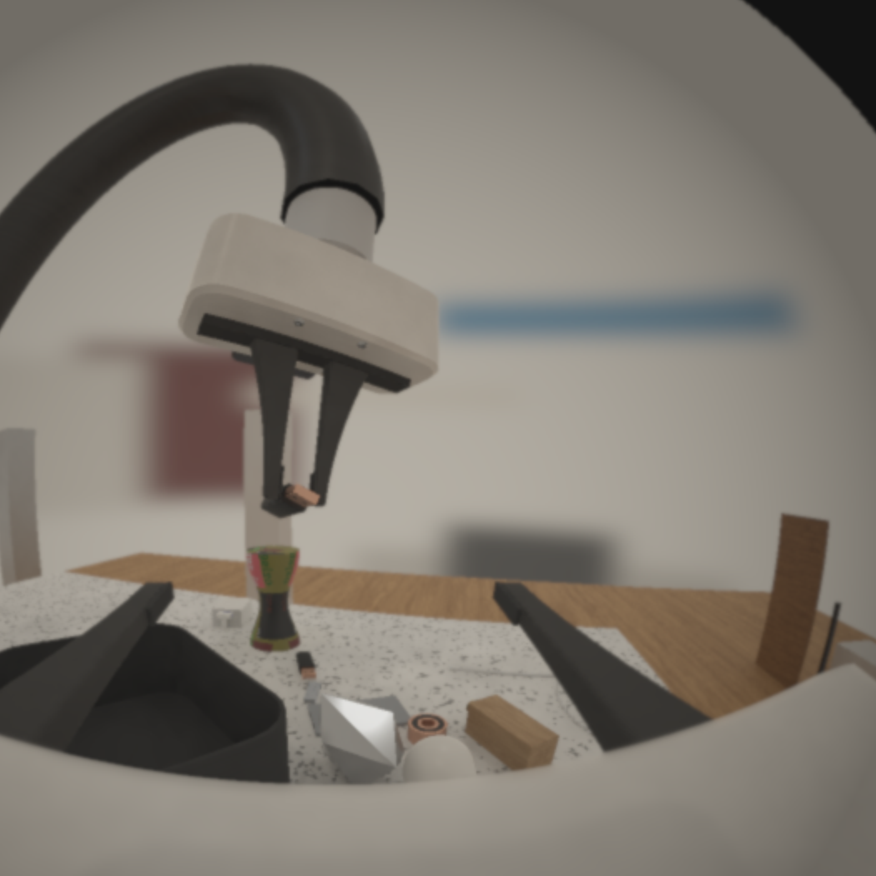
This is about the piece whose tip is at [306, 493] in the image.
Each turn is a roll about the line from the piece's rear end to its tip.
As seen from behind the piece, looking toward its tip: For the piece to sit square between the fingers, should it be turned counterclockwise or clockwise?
Clockwise
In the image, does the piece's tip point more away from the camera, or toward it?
Toward
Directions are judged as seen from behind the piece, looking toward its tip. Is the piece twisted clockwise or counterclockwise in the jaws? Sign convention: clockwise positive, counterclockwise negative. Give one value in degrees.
-19
